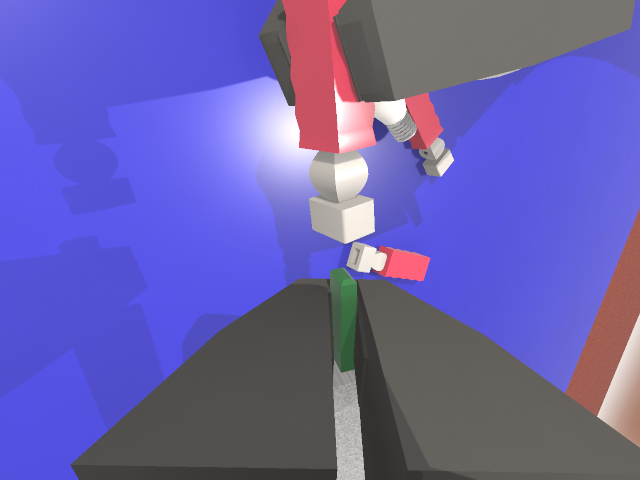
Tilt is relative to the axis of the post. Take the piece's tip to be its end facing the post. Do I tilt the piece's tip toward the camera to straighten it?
Yes.
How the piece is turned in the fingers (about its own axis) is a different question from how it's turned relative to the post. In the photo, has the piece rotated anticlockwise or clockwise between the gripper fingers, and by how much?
It has rotated 6.6° clockwise between the fingers.
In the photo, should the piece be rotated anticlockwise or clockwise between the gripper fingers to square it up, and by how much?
It should be rotated 6.6° anticlockwise between the fingers.
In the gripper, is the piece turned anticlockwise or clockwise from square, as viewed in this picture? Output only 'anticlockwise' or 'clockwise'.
clockwise
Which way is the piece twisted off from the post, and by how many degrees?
Counterclockwise, 18.7°
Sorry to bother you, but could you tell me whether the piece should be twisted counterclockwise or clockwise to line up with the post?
Clockwise
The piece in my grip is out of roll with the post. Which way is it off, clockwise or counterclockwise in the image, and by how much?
Counterclockwise, by 18.7°.
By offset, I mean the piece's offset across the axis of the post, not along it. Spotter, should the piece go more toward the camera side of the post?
Yes
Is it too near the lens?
No
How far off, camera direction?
8.7 mm too far from the camera.
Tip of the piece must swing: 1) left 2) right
1
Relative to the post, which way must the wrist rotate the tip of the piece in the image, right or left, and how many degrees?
Left, 4.4 degrees
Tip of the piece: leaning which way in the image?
Right
